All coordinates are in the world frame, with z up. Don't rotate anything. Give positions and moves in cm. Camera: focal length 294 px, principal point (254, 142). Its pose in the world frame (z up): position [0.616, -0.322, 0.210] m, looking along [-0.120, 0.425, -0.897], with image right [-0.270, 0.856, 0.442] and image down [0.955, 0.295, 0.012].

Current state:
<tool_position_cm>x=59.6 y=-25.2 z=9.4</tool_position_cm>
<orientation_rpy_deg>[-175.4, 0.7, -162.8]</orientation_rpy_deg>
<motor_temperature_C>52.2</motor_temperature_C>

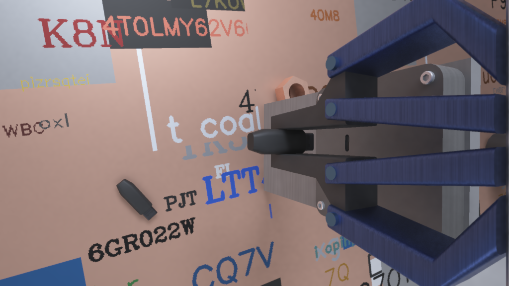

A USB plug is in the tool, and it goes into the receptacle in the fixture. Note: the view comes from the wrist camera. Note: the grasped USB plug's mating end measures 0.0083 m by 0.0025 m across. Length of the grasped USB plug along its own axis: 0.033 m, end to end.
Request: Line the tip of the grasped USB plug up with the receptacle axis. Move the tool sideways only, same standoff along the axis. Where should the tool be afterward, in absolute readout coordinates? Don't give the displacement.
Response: x=59.7 y=-25.2 z=9.4
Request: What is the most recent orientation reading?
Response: [-175.4, 0.7, -162.8]
